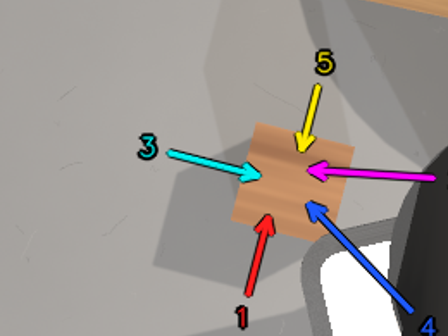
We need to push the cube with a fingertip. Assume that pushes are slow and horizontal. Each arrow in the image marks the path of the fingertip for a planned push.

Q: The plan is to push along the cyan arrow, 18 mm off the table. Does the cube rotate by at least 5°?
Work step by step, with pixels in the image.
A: The push goes from (170, 153) to (257, 175).
In the image, it goes mostly right.
The center of mass is at (294, 185).
The push's line passes through the center of mass.
Pushing right, through the center of mass, slides it with almost no turn.
Answer: No
